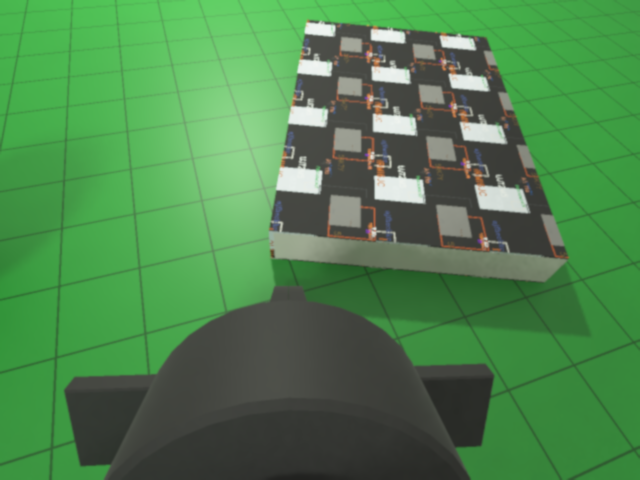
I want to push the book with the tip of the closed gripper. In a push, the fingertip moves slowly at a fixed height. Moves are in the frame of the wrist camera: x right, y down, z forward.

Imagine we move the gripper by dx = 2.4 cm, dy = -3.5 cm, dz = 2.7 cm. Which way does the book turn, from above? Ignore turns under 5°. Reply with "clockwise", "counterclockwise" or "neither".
neither

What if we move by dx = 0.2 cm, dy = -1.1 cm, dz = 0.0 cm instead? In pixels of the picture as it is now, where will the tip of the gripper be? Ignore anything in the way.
(292, 267)
